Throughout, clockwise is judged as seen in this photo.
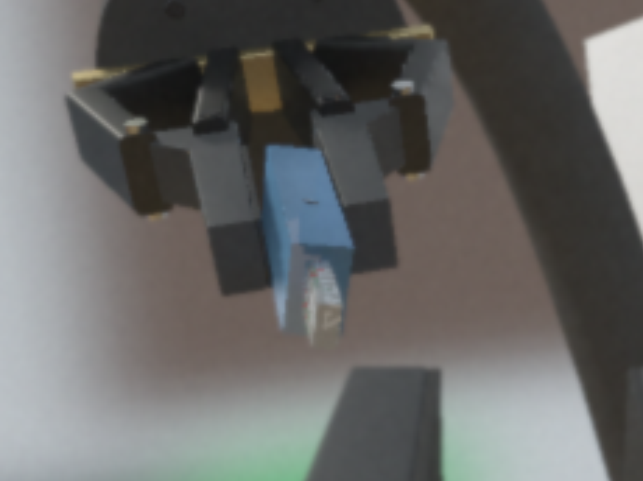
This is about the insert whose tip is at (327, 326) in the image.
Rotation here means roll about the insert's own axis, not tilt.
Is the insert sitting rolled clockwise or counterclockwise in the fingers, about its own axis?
clockwise
